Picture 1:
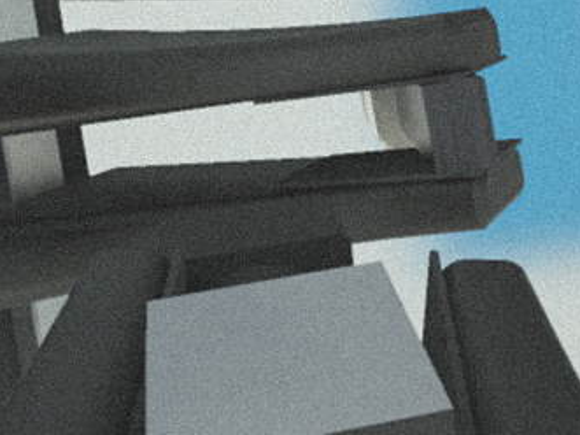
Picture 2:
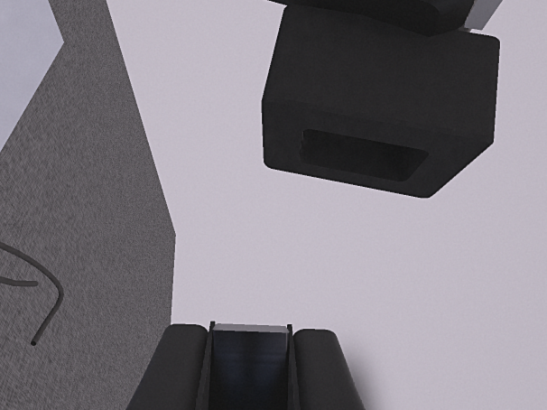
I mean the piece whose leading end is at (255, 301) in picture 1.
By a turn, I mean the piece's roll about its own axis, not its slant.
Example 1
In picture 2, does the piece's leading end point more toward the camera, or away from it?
Toward
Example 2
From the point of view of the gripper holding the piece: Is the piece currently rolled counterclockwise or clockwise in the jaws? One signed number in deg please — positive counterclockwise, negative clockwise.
8
